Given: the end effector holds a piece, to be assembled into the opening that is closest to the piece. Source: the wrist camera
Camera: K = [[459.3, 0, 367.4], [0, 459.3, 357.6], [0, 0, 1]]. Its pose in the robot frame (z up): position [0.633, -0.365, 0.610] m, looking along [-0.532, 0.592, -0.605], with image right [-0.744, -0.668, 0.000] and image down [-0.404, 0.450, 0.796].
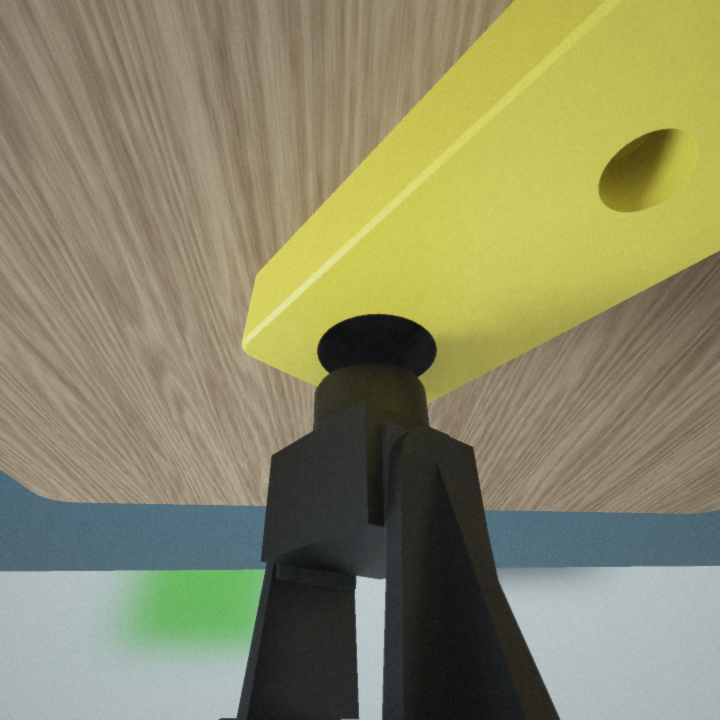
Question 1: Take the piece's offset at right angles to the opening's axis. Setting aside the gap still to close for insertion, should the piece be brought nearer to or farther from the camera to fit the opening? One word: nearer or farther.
nearer
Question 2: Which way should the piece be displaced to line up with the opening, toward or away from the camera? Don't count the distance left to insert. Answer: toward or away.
toward
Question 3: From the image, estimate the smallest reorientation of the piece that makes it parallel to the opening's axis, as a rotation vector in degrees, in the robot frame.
[0, 2, 0]
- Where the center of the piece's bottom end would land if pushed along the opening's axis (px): [369, 373]
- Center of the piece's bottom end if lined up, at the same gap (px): [377, 374]
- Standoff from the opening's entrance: 6.3 mm
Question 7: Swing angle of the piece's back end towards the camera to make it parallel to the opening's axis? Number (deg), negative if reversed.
1
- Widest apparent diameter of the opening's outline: 120 px
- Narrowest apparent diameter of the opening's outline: 73 px
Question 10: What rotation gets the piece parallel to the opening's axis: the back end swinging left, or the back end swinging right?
Left
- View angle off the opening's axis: 52°
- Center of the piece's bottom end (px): [369, 392]
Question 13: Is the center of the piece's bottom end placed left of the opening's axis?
Yes
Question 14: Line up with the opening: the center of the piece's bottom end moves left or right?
Right
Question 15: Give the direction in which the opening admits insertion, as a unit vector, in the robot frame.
[0.00, 0.00, -1.00]
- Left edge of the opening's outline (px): [317, 354]
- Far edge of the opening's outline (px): [376, 387]
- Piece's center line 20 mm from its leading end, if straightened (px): [370, 462]
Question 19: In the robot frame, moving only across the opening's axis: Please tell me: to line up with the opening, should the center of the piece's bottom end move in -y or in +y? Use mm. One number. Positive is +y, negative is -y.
-7.5
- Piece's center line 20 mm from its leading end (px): [372, 463]
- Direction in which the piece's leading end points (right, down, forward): [-0.03, -0.81, 0.59]
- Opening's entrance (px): [376, 354]
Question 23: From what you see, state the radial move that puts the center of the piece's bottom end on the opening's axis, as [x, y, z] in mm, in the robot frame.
[4.4, -7.5, 0.0]
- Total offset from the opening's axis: 8.7 mm
